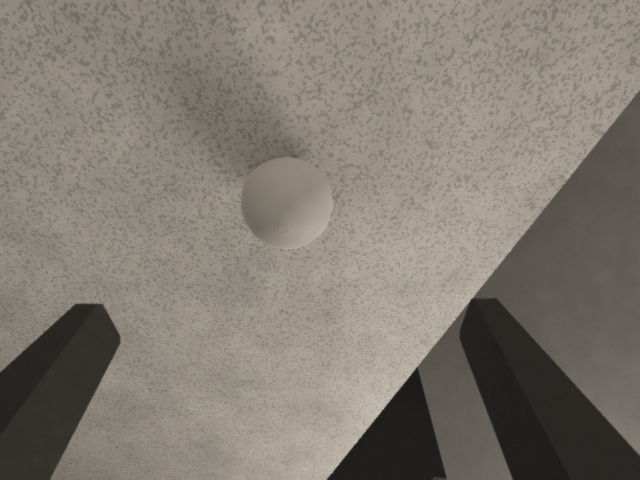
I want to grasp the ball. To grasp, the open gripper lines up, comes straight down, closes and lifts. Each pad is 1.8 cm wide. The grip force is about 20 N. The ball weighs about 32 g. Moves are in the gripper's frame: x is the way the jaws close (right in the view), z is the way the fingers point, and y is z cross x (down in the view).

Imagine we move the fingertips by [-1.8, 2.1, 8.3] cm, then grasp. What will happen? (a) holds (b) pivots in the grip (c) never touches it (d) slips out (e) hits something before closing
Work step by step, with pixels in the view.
Open fingertips: [168, 225] and [367, 223]
Their height above the table: 2.6 cm
Way in: clear.
The fingers overlap it by 2.0 cm from their tips.
Width at the pads: 4.4 cm
Once gripped, the pads press on it about 15° from head-on.
Weight: about 32 g
Center of mass: [287, 203], 1.1 cm horizontally from the middle of where it's gripped
The pads can hold that.
Answer: a

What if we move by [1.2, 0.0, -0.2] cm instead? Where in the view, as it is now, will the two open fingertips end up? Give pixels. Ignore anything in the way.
[150, 325] and [508, 320]

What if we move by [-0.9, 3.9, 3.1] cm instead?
[159, 324] and [399, 321]
